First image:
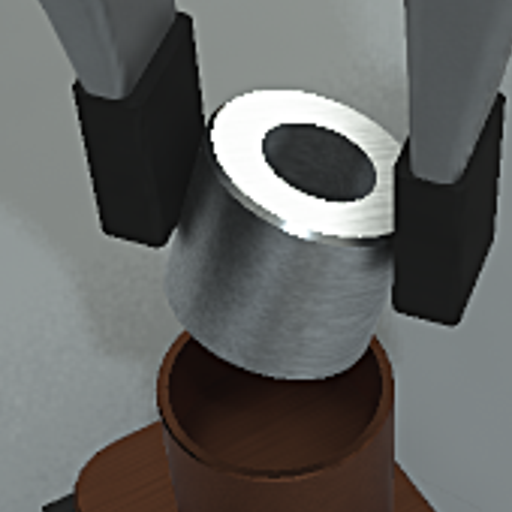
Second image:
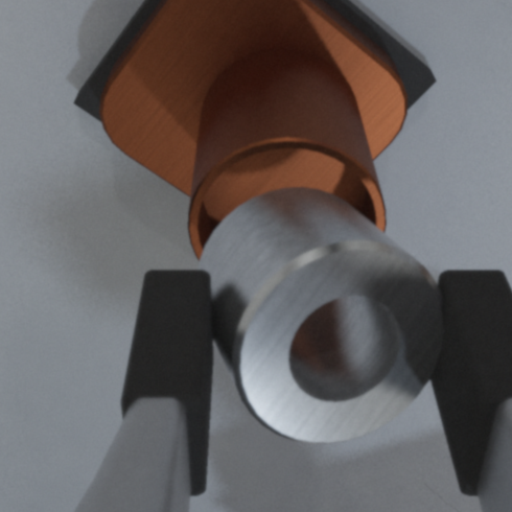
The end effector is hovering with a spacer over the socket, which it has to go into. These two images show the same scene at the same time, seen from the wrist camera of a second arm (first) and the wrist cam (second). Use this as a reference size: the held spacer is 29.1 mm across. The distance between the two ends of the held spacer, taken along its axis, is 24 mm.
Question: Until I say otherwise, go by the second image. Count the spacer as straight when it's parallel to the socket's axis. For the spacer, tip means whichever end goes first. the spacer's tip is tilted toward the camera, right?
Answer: no
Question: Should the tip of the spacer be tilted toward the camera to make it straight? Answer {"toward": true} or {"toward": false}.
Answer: {"toward": true}
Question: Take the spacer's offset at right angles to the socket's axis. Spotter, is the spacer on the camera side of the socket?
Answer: Yes
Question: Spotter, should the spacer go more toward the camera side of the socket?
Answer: No
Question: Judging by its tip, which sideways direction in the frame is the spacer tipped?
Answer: Left
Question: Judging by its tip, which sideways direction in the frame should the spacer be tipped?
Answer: Right
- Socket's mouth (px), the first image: (275, 383)
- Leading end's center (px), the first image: (269, 301)
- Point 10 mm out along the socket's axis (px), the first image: (271, 337)
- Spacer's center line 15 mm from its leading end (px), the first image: (300, 215)
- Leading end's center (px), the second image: (288, 277)
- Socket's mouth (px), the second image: (286, 228)
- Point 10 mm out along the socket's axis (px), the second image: (289, 262)
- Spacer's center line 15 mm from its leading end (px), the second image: (321, 320)
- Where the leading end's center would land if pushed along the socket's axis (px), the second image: (285, 221)
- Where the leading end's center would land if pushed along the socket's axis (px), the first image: (276, 376)
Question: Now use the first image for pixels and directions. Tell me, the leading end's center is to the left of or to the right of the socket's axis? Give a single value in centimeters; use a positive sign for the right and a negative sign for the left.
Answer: 0.02
